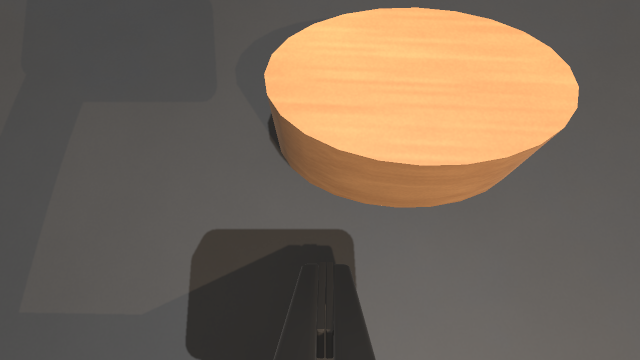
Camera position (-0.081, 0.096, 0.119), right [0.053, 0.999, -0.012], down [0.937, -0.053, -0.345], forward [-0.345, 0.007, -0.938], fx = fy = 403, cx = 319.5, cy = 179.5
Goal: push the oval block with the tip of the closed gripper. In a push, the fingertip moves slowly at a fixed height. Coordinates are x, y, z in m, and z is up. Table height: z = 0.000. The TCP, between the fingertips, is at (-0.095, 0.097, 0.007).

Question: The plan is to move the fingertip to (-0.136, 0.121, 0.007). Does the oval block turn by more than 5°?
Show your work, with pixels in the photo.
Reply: The push goes from (325, 274) to (398, 134).
In the photo, it goes mostly up.
The center of mass is at (406, 114). Projected to the push's height, it's at (400, 130).
The push's line passes through the center of mass.
Pushing up, through the center of mass, slides it with almost no turn.
Answer: No.

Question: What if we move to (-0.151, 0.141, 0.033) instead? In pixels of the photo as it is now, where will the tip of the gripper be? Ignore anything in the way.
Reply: (484, 33)
